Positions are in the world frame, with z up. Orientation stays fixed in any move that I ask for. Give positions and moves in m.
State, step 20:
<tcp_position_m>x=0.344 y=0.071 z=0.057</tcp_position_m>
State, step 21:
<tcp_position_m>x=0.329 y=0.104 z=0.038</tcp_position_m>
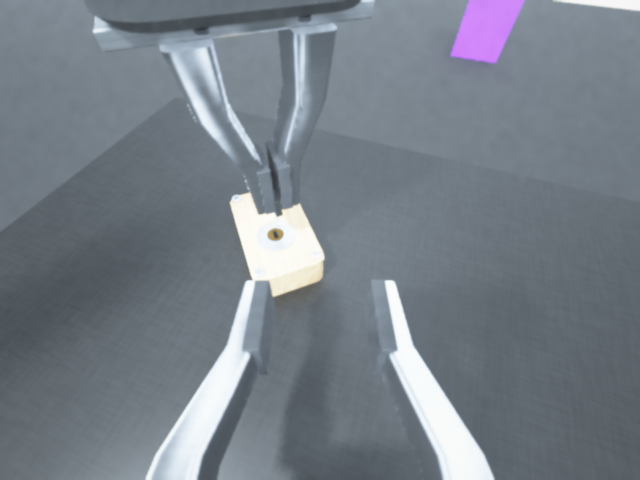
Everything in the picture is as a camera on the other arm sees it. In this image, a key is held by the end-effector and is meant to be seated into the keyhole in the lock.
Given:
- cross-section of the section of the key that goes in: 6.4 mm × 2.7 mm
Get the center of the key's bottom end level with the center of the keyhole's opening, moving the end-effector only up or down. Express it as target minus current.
x=0.000 y=0.000 z=-0.007
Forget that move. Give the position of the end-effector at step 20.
x=0.344 y=0.071 z=0.057
